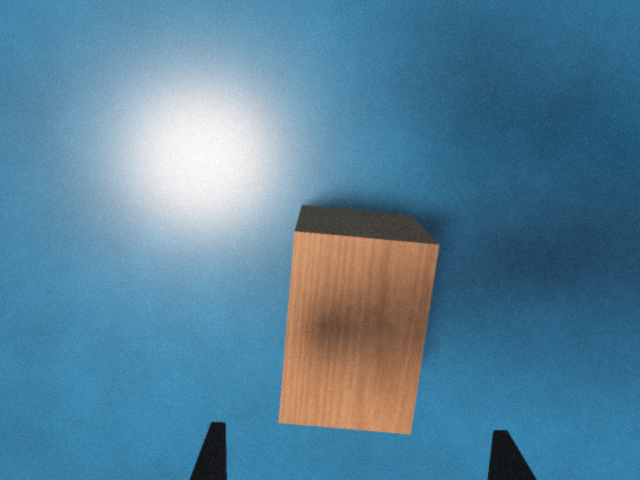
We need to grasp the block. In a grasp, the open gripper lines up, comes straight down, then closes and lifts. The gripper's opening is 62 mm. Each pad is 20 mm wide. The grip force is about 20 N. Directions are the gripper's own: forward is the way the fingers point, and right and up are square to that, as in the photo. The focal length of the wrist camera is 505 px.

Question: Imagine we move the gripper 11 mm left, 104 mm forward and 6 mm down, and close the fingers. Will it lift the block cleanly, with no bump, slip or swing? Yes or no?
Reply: No

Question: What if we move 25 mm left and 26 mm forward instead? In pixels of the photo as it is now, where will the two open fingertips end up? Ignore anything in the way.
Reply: (158, 397) and (373, 403)

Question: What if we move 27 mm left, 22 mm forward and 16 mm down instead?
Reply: (146, 455) and (362, 461)

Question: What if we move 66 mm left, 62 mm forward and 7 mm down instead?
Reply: (76, 360) and (248, 365)

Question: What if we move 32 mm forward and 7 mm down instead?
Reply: (247, 410) and (452, 416)

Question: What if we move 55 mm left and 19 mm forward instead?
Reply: (38, 409) and (265, 416)

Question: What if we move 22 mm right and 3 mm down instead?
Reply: (320, 472) and (580, 479)

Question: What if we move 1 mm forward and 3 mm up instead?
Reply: (227, 446) and (488, 453)
